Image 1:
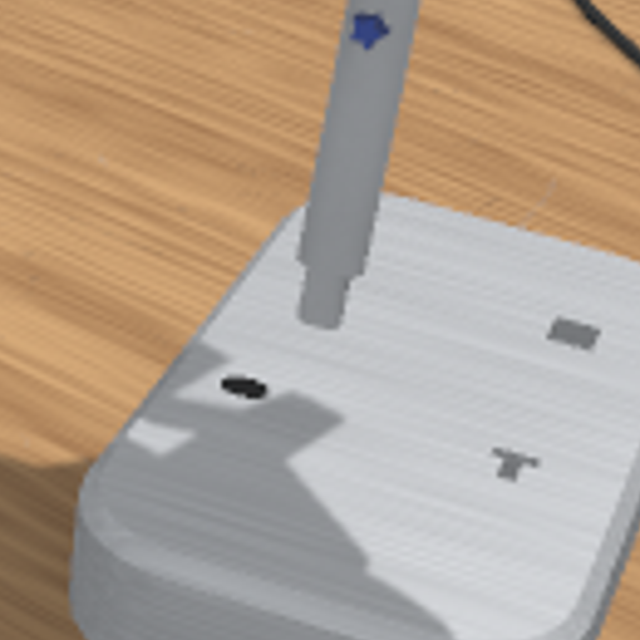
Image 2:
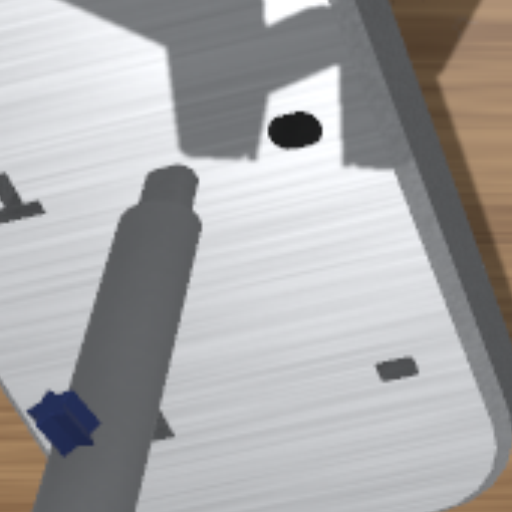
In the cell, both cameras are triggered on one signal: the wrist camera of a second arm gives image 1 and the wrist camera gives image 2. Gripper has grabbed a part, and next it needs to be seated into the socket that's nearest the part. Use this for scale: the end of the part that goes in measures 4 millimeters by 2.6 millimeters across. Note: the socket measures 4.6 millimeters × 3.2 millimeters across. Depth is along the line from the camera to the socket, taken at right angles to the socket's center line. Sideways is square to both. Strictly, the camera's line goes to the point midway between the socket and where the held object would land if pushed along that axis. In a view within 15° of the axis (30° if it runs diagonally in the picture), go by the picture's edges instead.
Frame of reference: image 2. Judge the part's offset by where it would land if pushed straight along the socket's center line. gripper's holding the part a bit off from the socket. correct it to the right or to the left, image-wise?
to the right
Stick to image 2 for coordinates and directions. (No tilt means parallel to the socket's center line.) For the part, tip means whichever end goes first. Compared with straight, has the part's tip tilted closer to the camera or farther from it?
Closer to the camera.
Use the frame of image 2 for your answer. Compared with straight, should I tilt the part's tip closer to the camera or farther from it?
Farther from the camera.
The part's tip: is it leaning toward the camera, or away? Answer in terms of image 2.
toward
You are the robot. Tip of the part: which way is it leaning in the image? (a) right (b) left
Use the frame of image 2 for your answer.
b
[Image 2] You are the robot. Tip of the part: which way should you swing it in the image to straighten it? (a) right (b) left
a
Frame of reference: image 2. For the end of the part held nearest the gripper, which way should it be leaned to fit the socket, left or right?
left
